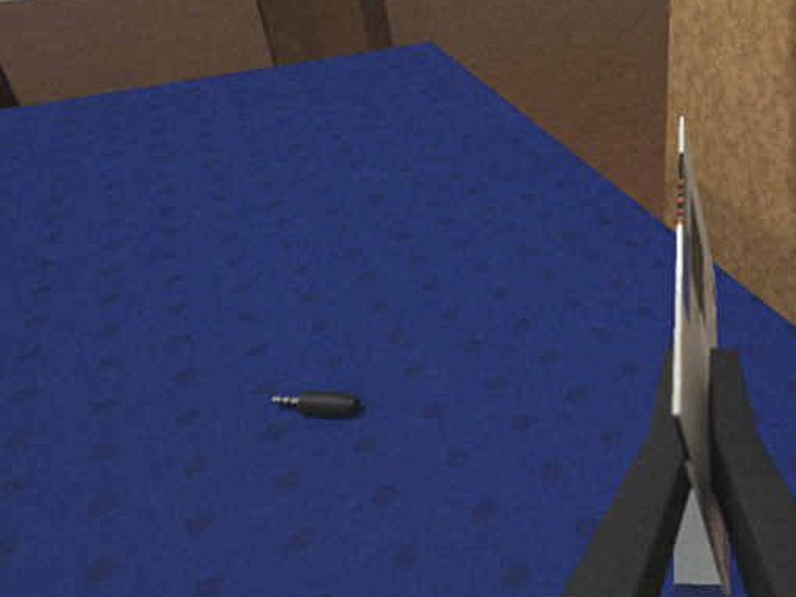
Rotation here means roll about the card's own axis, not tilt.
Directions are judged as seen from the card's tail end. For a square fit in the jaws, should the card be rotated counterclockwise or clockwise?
Clockwise

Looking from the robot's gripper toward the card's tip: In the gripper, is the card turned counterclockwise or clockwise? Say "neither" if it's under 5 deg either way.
Counterclockwise

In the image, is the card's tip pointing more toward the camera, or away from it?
Away

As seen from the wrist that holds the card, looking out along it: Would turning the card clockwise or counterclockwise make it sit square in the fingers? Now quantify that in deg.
9 deg clockwise
